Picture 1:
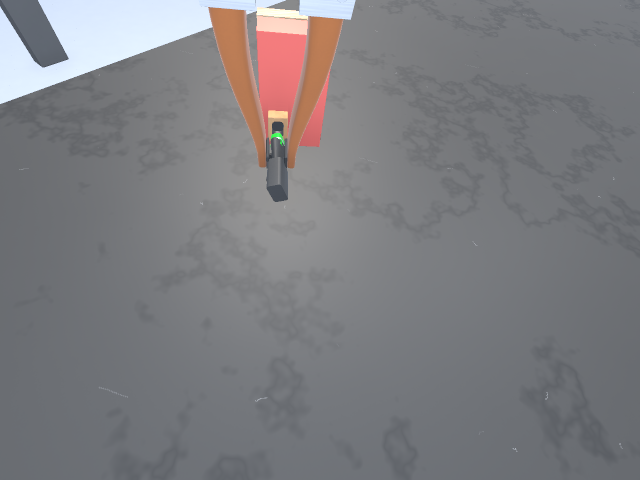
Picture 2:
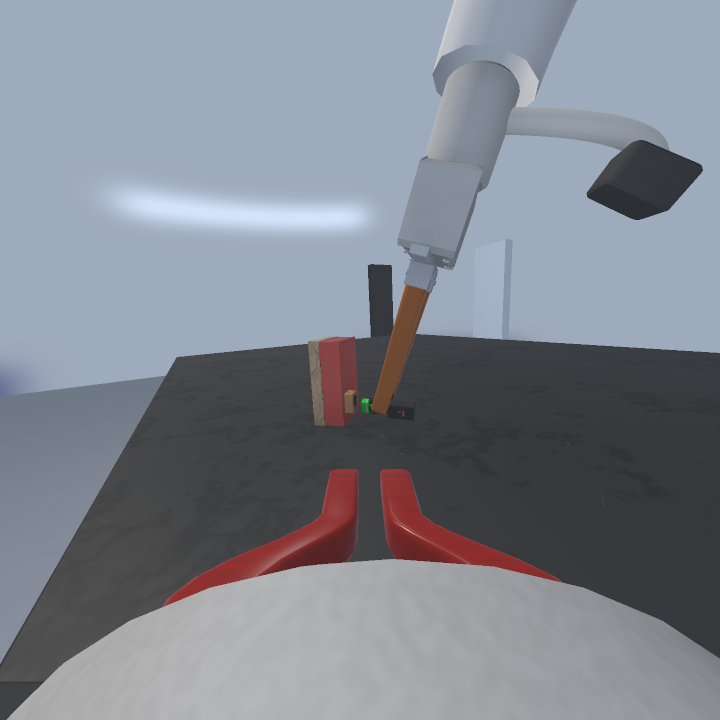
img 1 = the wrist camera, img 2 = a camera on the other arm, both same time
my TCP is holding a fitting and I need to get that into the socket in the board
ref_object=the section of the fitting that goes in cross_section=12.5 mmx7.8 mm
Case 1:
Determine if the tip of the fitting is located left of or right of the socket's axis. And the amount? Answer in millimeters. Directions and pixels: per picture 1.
Right, 0.4 mm
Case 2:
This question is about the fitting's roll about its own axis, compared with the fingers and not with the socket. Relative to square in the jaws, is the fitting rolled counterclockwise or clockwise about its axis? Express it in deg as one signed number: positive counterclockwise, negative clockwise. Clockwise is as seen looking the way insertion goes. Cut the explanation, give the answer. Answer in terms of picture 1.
19
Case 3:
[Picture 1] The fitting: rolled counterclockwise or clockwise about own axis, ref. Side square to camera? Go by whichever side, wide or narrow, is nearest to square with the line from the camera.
Counterclockwise
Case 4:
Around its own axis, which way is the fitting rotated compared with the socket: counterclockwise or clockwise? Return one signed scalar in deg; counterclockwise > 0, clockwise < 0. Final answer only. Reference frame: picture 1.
19
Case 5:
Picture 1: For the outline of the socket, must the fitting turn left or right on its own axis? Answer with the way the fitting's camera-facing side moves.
Right
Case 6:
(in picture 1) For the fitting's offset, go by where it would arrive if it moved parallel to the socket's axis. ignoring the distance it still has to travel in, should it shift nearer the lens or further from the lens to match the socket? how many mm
nearer the lens, 3.0 mm
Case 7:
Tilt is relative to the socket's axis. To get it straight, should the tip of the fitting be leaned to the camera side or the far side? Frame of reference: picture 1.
Lean it 3° to the far side.
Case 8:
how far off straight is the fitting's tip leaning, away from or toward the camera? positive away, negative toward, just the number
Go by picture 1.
-3°
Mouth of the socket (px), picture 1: [277, 129]
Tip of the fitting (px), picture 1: [278, 140]
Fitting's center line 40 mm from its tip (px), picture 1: [277, 185]
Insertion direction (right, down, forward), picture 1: [-0.05, -0.84, 0.54]
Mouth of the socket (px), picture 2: [355, 401]
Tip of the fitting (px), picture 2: [362, 405]
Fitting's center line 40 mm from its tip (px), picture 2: [406, 410]
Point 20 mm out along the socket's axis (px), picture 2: [376, 402]
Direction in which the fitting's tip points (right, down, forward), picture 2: [-0.95, -0.06, 0.30]
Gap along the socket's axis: 7.3 mm
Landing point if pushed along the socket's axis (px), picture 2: [355, 404]
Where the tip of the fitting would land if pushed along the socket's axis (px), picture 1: [278, 133]
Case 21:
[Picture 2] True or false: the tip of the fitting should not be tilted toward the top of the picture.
True
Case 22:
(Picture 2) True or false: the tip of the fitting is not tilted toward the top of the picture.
False
